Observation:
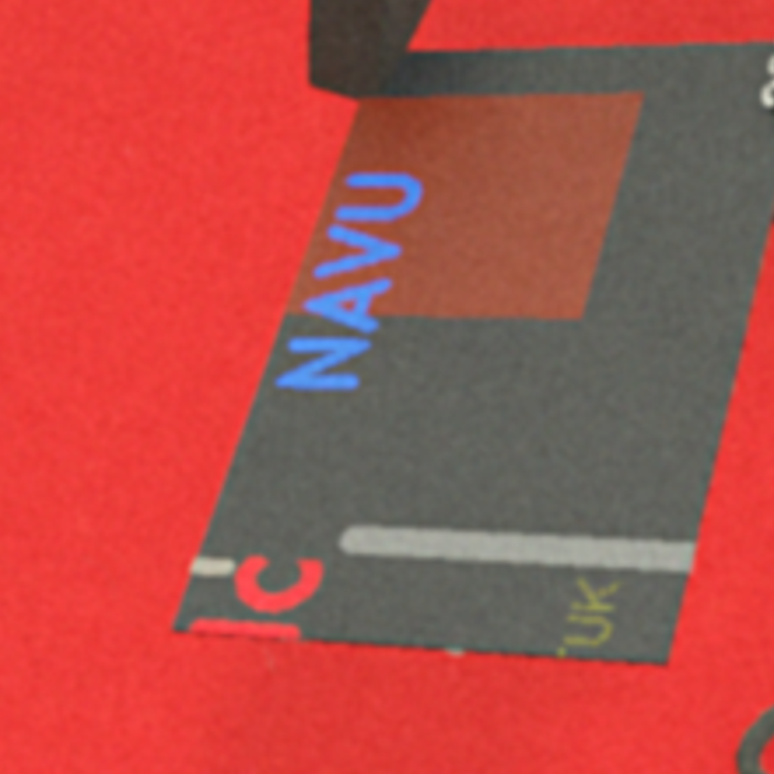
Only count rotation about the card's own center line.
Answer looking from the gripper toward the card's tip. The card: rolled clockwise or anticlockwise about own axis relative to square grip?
Clockwise
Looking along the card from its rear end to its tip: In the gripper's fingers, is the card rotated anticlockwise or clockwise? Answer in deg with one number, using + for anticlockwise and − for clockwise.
-19
